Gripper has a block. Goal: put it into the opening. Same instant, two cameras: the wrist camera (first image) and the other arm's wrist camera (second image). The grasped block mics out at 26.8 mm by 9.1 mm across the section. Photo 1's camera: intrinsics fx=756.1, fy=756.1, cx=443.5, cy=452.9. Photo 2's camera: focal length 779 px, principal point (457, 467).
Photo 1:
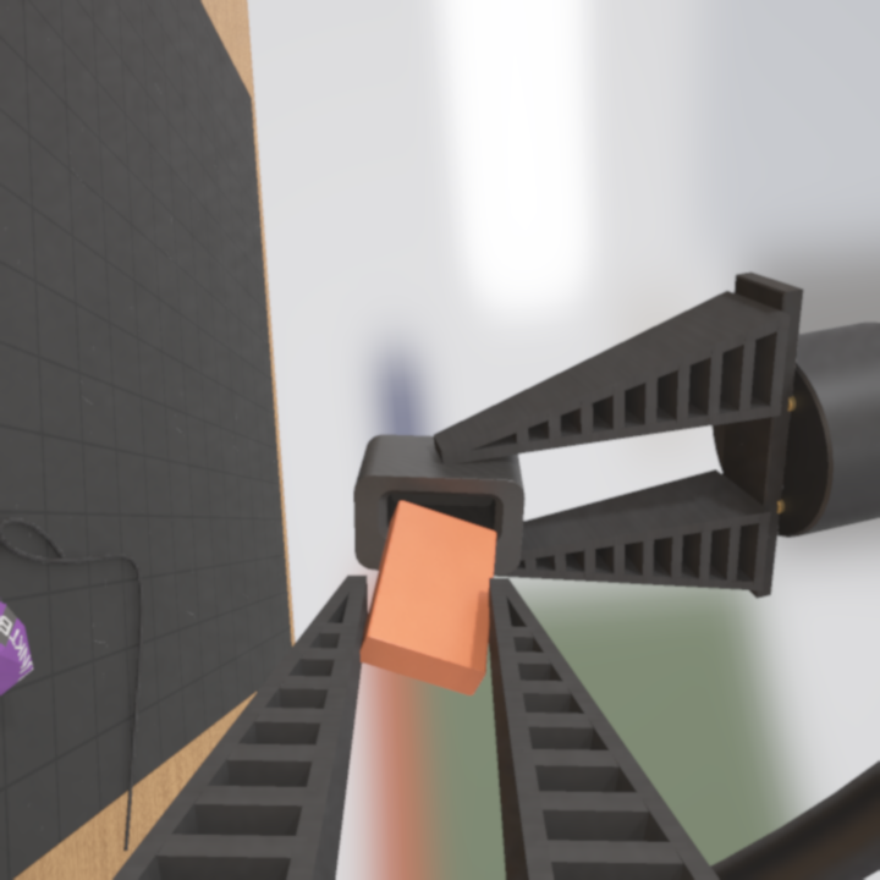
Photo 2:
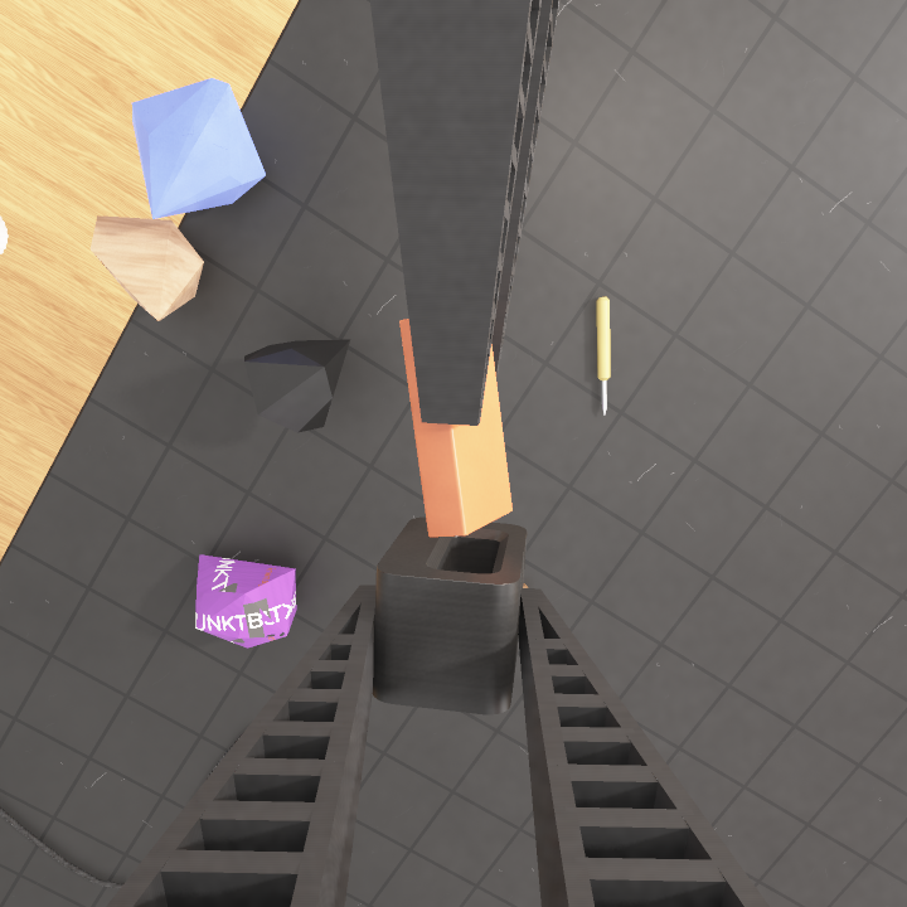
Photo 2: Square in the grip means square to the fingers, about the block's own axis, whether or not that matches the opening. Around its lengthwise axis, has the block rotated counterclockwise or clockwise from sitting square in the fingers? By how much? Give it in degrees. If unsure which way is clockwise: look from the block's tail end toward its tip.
Clockwise, 17°
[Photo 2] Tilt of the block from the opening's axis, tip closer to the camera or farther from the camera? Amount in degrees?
Closer, 5°
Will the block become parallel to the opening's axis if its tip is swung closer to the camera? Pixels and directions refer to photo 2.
No
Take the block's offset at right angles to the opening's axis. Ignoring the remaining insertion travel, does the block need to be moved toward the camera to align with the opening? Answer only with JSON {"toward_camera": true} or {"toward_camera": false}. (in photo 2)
{"toward_camera": false}
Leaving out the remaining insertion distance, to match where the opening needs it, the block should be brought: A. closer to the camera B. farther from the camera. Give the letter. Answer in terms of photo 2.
B
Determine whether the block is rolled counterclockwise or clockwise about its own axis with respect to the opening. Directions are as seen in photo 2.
Clockwise
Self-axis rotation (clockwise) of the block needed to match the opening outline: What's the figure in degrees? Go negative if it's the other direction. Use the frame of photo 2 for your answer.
-18
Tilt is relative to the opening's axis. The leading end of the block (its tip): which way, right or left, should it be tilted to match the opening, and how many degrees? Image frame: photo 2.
Left, 11°
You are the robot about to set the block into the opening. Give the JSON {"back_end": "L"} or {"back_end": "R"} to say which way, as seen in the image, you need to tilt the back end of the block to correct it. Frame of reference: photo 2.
{"back_end": "R"}
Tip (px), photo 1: (443, 528)
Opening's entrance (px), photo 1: (440, 518)
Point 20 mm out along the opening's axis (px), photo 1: (438, 557)
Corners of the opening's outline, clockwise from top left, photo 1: (385, 496), (496, 500), (494, 539), (385, 535)
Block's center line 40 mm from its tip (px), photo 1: (424, 647)
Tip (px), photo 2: (473, 523)
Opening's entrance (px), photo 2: (470, 548)
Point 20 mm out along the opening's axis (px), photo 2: (475, 460)
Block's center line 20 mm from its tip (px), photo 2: (461, 434)
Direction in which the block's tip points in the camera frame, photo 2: [0.13, 0.99, 0.10]
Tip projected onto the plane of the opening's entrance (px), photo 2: (471, 549)
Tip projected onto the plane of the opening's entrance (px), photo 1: (443, 516)
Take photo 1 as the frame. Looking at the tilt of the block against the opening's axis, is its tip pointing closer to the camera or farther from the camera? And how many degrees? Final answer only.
Closer, 11°
